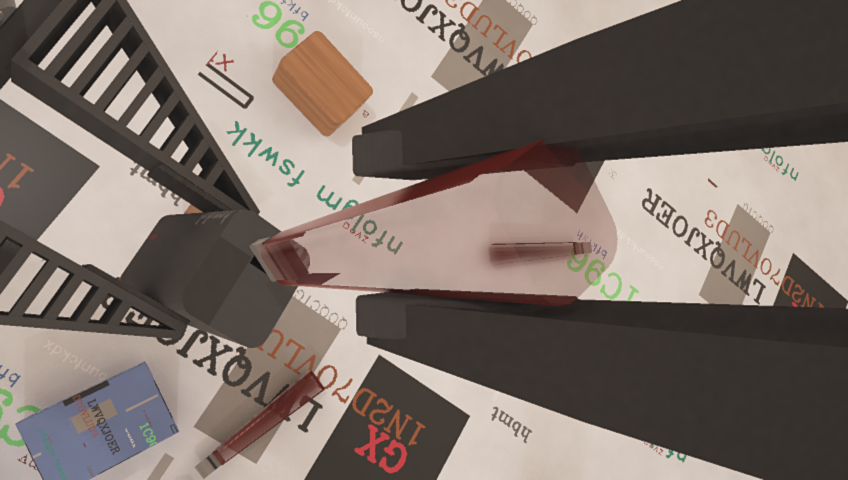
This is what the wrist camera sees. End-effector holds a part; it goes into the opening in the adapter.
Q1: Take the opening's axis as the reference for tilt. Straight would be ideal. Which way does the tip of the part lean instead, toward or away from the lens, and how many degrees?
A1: Away from the lens, 4.3°
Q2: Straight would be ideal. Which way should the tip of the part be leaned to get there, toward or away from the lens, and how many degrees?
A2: Toward the lens, 4.3°
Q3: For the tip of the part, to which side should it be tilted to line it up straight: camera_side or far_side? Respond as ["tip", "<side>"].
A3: ["tip", "camera_side"]
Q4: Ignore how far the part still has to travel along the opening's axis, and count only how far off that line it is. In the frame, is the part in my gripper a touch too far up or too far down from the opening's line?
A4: up
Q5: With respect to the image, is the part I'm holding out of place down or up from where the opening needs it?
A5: up
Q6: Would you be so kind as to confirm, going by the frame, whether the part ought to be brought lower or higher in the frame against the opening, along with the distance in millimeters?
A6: Lower, 2 mm
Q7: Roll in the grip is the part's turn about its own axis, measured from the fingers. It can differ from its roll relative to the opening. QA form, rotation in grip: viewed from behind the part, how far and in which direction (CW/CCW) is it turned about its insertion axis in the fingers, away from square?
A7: 30.9° CCW
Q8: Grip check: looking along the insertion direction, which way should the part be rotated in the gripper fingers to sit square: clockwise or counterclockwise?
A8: Clockwise
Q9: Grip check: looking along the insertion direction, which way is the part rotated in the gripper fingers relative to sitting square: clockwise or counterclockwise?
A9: Counterclockwise
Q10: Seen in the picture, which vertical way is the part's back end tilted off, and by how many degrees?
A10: Up, 4.4°
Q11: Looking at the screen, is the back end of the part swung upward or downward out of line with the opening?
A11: upward
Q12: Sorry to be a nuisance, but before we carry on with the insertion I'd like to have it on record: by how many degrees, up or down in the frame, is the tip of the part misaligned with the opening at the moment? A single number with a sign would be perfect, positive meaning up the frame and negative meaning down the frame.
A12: -4.4°
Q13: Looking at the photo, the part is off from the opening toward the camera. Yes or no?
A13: Yes
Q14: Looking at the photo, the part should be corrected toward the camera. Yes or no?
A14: No
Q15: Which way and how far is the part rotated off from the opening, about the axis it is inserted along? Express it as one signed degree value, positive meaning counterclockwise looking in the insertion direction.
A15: -24.8°
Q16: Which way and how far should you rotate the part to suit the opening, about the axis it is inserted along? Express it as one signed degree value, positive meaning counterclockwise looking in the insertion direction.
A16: +24.8°
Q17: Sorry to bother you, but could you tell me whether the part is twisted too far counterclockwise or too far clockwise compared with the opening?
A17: Clockwise
